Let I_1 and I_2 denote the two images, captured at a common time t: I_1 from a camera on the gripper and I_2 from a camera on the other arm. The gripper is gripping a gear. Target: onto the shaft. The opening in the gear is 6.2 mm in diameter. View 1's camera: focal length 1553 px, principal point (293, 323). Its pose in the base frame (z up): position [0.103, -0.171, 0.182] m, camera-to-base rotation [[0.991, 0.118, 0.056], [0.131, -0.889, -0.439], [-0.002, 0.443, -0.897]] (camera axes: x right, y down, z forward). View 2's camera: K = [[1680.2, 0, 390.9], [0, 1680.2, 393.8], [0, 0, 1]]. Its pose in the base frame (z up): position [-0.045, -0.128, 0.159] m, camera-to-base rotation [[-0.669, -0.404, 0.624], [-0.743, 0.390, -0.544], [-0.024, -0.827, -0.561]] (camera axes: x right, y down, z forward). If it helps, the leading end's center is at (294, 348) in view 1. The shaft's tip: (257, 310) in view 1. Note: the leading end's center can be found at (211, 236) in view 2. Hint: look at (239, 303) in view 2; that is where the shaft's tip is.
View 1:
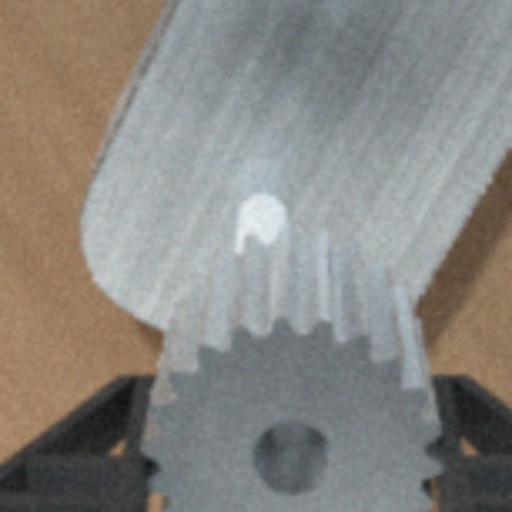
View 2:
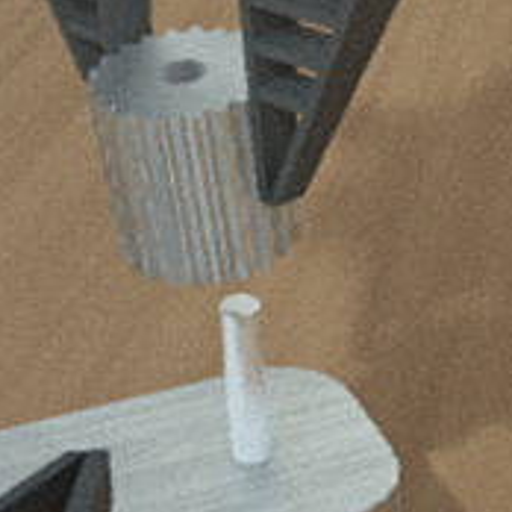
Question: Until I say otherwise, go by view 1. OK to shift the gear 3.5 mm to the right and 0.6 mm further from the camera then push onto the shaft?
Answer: No. That move goes the wrong way. Tilt the gear's back end 6 degrees further from the camera, pivoting on its leading end. Shift the gear 3.5 mm to the left and 0.6 mm further from the camera. Then slide it straight on.

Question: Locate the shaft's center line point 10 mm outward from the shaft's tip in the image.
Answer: (255, 358)

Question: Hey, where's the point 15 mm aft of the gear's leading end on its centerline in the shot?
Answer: (292, 415)

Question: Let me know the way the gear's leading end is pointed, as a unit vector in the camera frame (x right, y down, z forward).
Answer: [0.01, -0.35, 0.94]

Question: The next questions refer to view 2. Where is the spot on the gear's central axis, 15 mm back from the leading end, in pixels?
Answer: (192, 132)

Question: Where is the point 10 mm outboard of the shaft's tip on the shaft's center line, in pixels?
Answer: (233, 234)

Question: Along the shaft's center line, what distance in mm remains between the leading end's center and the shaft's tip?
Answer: 8.8 mm

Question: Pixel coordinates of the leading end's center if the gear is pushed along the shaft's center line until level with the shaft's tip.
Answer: (217, 296)

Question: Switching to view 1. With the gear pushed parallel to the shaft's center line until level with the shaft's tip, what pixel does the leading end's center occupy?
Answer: (294, 306)

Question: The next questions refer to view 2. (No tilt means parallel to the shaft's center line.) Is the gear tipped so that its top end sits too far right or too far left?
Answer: left

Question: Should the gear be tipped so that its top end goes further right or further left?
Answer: right

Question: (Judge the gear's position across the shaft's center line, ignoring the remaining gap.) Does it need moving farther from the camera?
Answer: No.
